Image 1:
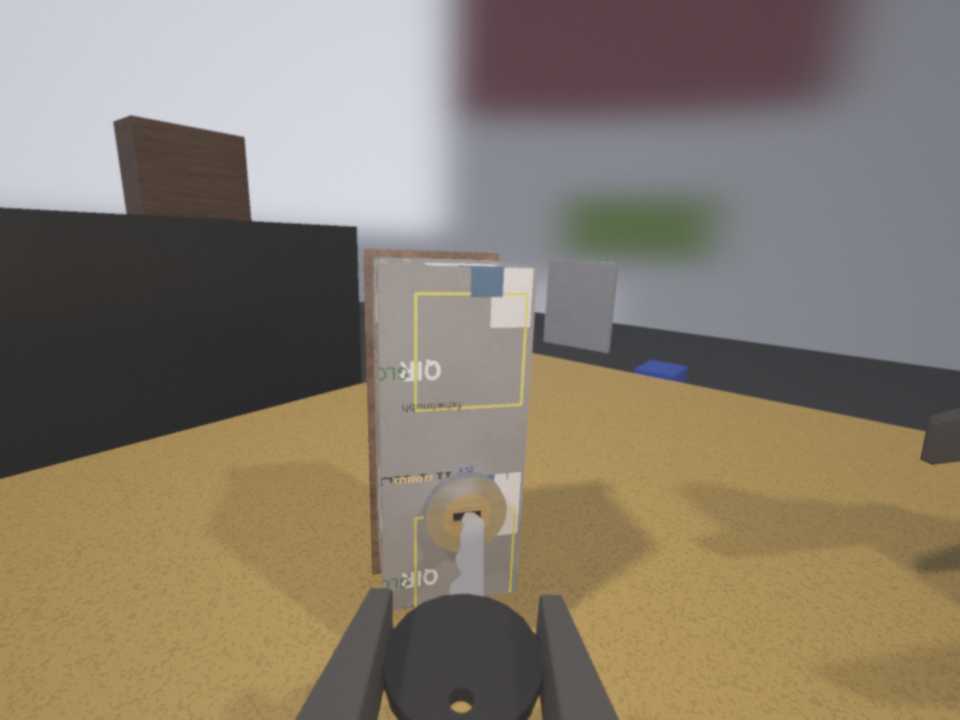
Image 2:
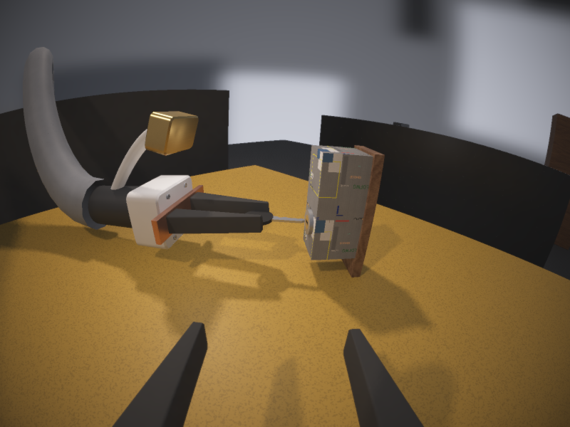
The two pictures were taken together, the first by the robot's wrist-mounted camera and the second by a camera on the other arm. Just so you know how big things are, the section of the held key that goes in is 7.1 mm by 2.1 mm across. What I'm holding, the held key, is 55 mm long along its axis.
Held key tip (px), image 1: [469, 516]
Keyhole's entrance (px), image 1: [467, 515]
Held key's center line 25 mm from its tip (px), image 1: [466, 589]
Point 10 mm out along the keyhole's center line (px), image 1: [476, 538]
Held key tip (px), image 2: [304, 220]
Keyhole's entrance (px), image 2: [306, 222]
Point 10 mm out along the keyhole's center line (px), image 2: [295, 222]
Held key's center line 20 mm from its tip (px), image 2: [281, 219]
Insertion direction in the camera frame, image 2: [0.99, 0.00, 0.13]
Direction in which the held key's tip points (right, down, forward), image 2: [0.99, 0.06, -0.12]
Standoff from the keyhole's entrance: 2.3 mm
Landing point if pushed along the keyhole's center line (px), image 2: [307, 220]
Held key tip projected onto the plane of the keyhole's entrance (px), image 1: [467, 511]
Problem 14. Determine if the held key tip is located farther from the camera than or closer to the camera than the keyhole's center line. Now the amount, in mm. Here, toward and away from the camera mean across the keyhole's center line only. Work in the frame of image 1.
1.3 mm closer
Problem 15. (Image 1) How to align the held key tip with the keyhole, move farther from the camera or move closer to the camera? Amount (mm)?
1.3 mm farther
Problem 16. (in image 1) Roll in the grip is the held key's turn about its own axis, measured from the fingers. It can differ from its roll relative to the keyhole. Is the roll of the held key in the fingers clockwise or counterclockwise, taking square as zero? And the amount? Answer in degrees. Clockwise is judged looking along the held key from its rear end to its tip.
0 degrees
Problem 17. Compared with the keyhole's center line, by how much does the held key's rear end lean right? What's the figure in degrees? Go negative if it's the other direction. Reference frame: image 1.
-14
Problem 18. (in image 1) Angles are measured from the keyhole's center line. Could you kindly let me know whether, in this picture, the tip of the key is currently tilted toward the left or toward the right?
The tip is tilted toward the right.
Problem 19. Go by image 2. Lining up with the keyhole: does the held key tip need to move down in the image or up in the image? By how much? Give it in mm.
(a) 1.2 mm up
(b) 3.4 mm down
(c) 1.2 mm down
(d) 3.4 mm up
c
